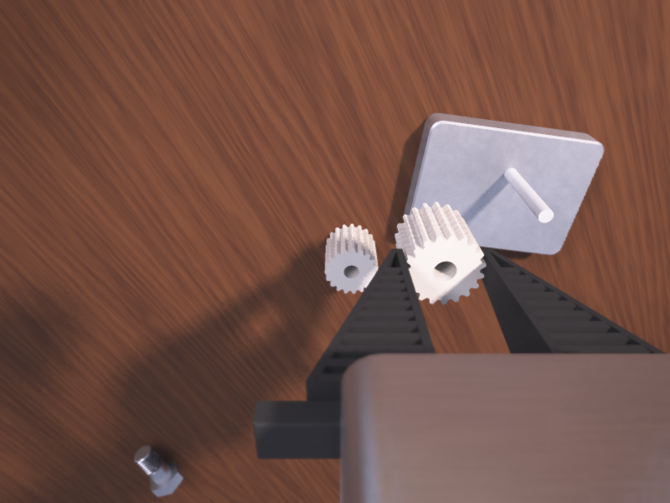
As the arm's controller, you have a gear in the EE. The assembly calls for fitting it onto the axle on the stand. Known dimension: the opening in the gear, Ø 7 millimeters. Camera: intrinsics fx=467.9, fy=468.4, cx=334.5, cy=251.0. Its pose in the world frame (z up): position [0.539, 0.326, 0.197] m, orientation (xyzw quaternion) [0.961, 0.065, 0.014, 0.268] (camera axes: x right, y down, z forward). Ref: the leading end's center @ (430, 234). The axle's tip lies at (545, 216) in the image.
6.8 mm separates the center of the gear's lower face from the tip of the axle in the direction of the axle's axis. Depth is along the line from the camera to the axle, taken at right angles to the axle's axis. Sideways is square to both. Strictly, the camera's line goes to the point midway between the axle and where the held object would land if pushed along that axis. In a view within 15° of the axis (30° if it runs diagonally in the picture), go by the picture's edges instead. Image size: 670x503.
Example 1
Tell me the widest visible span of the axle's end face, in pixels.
16 px
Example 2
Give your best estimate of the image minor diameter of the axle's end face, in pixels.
12 px
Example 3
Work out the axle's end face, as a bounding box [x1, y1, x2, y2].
[538, 209, 553, 222]
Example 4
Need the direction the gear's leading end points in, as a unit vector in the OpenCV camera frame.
[-0.01, -0.49, 0.87]
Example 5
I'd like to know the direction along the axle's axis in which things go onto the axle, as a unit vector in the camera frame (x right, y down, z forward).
[0.01, -0.52, 0.86]
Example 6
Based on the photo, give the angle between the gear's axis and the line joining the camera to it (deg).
29.8 degrees
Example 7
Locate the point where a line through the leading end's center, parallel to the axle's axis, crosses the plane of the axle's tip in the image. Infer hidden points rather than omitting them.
(427, 225)
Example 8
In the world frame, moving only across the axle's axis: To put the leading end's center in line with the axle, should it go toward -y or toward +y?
+y
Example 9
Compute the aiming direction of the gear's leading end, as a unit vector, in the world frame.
[-0.01, -0.03, -1.00]
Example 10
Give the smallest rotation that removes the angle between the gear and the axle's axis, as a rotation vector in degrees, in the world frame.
[2, -1, 0]
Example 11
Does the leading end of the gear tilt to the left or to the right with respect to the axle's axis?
left
